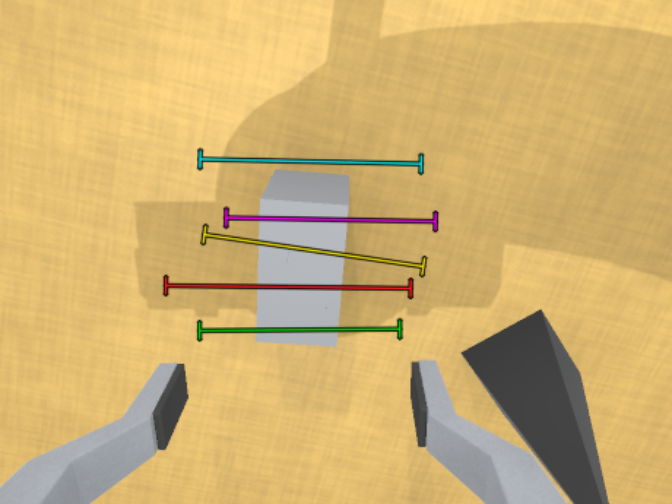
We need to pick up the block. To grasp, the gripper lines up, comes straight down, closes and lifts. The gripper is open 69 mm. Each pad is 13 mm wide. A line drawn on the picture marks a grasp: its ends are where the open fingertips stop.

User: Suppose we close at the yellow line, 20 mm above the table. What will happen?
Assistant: It's held firmly, and lifts cleanly.
